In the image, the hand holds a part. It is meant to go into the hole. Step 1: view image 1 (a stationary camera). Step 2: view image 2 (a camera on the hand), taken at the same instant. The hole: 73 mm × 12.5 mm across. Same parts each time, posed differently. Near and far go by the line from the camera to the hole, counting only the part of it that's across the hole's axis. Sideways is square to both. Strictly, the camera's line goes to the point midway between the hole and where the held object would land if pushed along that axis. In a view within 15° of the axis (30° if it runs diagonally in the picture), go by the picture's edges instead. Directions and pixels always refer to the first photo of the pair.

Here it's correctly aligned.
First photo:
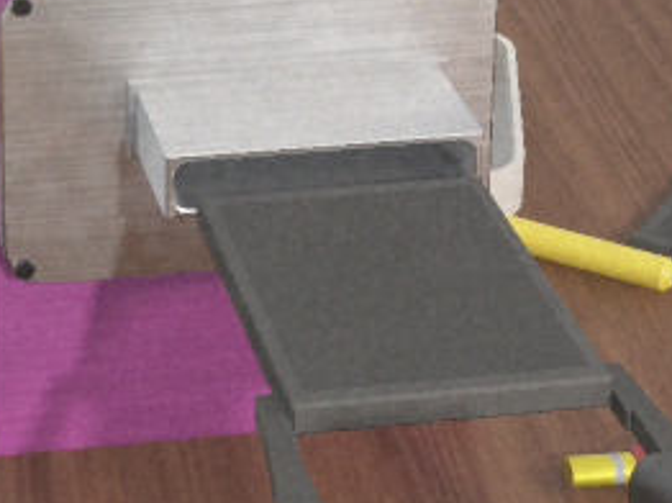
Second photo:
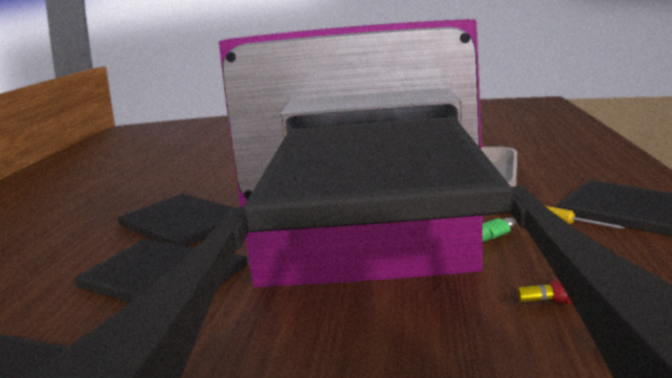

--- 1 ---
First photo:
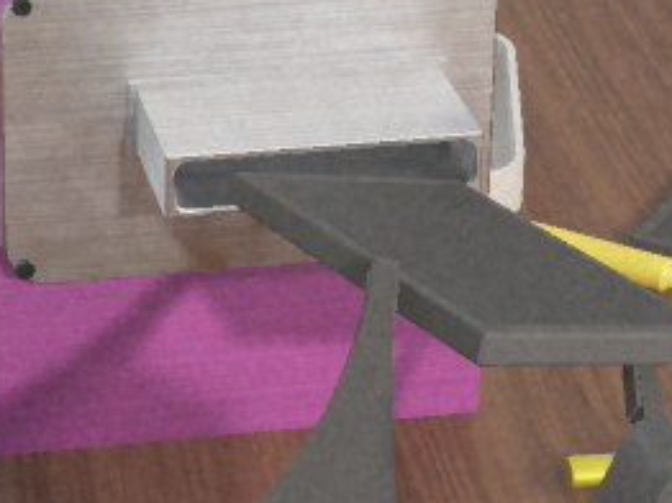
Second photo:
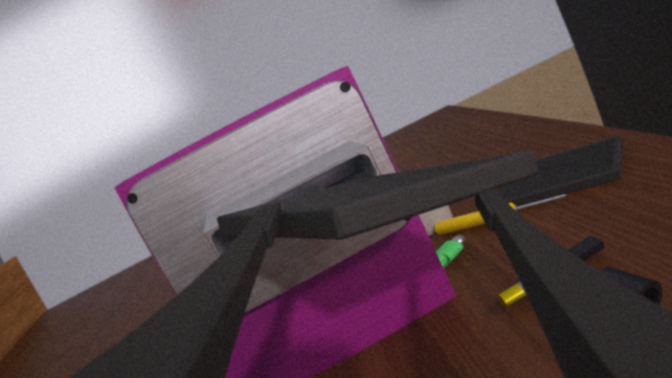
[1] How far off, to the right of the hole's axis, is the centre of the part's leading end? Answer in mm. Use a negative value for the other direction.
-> +2.3
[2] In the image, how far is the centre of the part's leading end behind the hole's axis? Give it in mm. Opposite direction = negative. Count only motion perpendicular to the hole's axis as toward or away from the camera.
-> -1.5
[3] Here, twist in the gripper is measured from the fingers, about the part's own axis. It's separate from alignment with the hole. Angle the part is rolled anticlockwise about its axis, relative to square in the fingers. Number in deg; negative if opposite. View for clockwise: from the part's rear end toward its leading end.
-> +11
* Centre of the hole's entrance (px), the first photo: (325, 175)
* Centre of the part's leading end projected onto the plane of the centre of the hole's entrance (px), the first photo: (331, 166)

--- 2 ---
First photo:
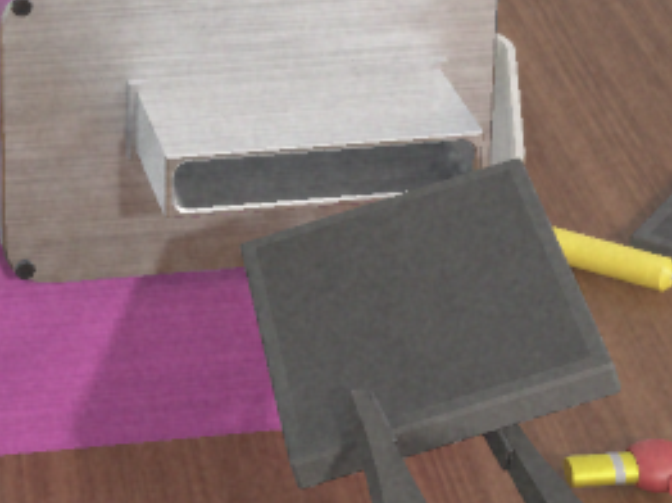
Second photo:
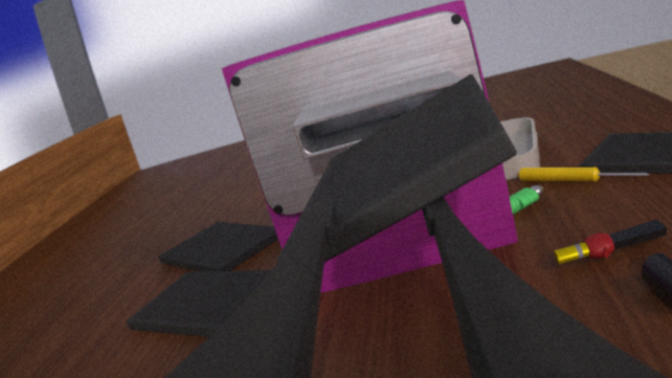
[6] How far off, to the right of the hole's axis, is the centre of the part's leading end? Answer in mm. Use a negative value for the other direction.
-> +7.6
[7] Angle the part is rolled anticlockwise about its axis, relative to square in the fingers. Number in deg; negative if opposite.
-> +29
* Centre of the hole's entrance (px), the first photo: (325, 175)
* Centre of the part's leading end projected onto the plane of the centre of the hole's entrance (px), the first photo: (360, 173)

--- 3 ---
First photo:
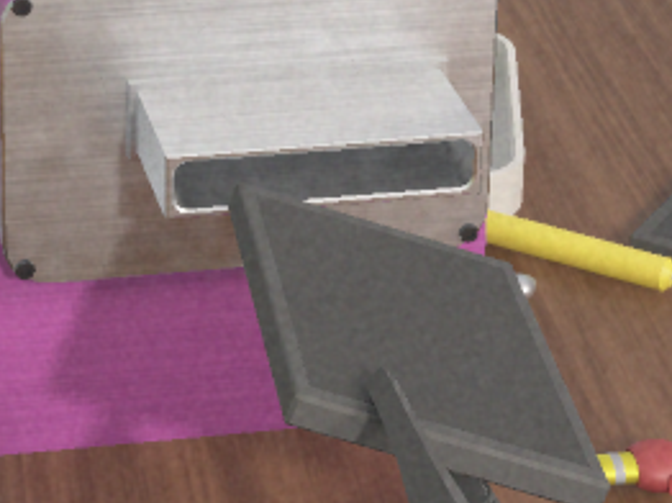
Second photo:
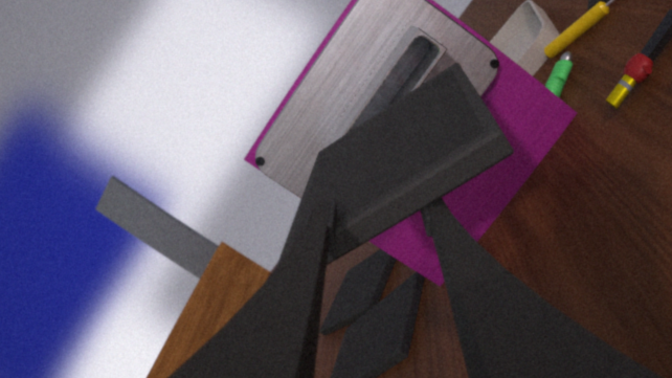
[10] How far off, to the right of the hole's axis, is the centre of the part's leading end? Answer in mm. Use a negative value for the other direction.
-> +2.4
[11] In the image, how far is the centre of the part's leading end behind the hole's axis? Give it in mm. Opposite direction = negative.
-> +1.4
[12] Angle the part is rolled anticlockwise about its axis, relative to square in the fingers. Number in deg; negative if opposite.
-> +30
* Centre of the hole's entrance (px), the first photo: (325, 175)
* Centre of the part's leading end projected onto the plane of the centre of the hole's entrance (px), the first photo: (337, 175)
